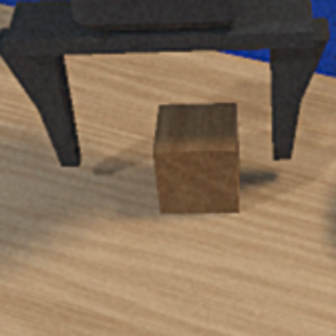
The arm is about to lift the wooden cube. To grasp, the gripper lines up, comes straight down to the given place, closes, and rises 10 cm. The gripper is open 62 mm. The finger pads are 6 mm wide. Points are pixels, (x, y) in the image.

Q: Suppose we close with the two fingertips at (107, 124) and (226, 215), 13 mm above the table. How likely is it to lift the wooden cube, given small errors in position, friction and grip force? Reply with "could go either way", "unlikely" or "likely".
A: unlikely
